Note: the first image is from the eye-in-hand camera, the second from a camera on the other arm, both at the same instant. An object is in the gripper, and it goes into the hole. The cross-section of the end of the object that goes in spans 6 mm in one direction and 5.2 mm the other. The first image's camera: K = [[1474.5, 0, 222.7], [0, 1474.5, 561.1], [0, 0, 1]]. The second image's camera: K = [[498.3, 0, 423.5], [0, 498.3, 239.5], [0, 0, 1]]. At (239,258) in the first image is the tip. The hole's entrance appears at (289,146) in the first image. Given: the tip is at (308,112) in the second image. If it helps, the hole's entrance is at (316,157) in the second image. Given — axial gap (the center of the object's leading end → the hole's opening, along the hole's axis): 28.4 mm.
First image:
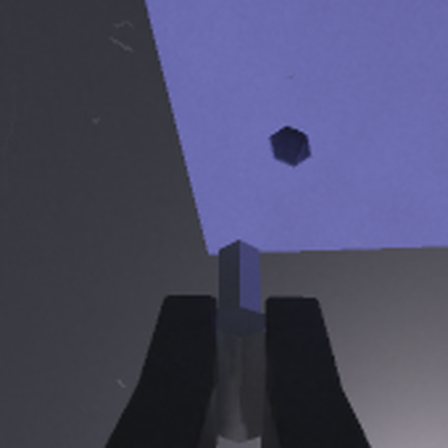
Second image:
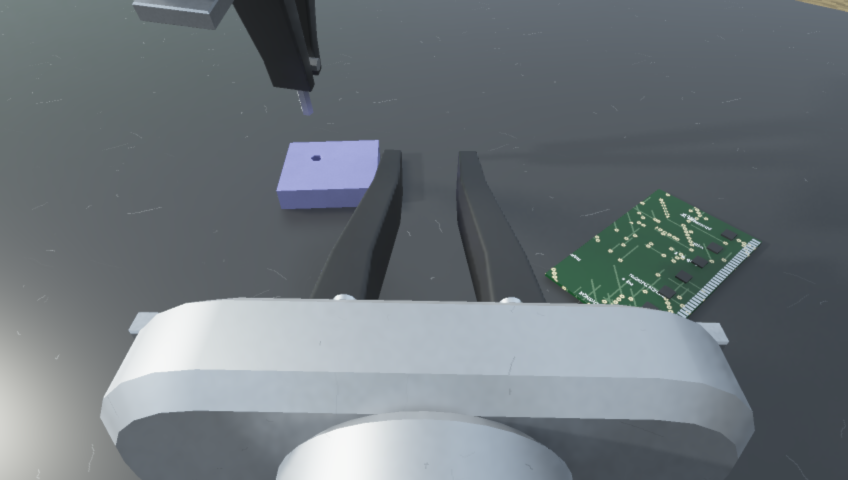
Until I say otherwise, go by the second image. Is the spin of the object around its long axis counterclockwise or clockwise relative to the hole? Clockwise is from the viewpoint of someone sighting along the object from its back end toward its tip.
clockwise
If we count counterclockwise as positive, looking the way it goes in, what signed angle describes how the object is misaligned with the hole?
-12°
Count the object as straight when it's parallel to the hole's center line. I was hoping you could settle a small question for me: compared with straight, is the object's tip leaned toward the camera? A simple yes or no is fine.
No
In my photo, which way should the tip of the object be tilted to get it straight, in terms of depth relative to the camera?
Toward the camera
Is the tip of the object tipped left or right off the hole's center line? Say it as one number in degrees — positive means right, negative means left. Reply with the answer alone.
2
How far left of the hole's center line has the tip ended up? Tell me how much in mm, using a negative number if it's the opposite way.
0.0
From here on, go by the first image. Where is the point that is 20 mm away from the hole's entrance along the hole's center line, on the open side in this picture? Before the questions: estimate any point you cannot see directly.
(255,223)
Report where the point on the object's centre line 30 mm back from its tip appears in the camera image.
(239,395)
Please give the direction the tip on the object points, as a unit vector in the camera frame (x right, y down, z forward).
[0.01, -0.67, 0.74]
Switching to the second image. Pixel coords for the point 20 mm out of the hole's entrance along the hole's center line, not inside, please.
(310,126)
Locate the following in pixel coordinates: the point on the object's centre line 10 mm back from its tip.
(304,97)
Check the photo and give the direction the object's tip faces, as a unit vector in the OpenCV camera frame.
[-0.01, 0.51, 0.86]
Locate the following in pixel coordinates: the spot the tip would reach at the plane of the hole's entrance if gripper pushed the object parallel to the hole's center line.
(316,157)
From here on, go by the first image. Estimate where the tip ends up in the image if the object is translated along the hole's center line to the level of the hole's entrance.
(289,145)
